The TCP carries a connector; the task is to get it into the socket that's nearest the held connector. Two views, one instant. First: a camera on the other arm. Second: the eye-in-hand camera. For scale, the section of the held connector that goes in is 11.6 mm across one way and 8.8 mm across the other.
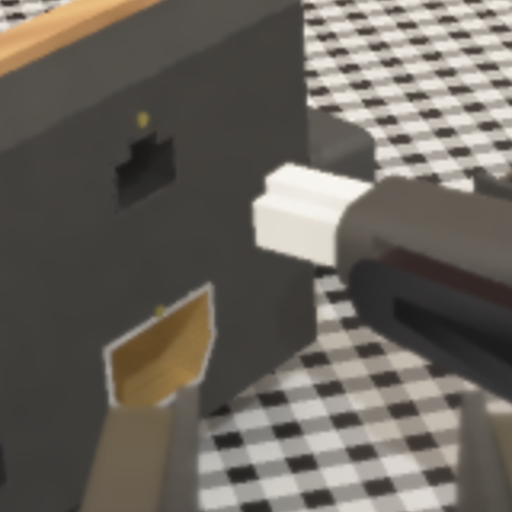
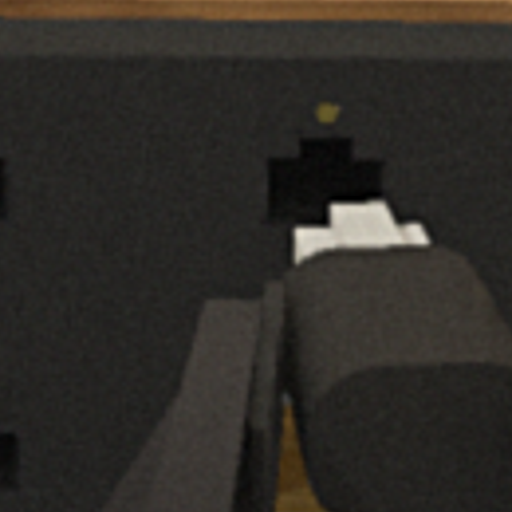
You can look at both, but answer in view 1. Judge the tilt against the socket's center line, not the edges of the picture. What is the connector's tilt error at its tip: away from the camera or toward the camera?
The tip is off by 2° toward the camera.

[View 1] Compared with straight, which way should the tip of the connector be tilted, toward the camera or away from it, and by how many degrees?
Away from the camera, 2°

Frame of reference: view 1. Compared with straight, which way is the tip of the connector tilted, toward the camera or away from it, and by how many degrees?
Toward the camera, 2°

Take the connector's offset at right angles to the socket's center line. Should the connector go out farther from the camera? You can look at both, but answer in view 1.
No

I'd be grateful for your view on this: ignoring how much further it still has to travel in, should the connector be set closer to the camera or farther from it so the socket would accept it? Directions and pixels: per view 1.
closer

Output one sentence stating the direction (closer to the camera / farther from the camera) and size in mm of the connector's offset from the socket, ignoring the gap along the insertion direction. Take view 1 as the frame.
The connector is 1 mm farther from the camera.

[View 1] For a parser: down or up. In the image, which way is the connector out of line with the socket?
up

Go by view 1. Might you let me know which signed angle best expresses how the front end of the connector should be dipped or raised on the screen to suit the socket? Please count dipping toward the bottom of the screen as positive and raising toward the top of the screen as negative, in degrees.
-3°
